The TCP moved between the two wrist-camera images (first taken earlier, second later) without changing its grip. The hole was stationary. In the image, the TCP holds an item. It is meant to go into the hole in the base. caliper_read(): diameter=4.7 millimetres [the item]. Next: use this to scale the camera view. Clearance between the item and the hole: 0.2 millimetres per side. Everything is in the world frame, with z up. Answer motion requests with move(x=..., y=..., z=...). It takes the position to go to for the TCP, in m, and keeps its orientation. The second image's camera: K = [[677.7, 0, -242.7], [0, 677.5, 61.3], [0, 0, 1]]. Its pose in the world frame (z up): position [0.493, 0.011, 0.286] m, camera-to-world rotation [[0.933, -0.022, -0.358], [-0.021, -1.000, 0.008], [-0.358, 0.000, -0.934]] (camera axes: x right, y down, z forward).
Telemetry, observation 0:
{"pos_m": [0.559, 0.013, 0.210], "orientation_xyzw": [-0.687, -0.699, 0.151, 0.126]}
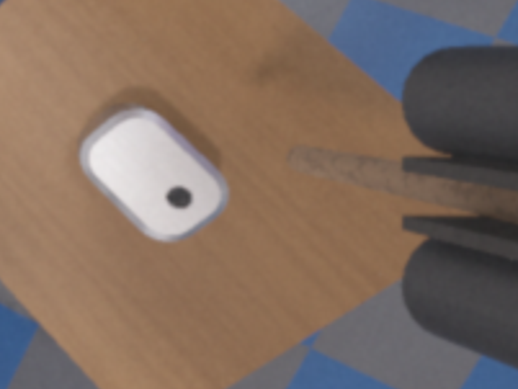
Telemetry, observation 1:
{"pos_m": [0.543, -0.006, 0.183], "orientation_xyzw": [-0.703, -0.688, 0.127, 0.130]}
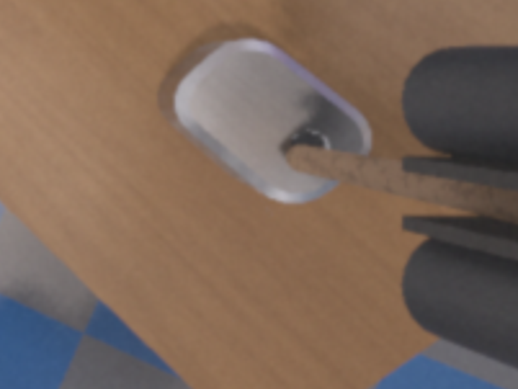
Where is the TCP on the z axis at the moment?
0.183 m
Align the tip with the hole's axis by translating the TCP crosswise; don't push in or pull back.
move(x=0.546, y=-0.004, z=0.183)
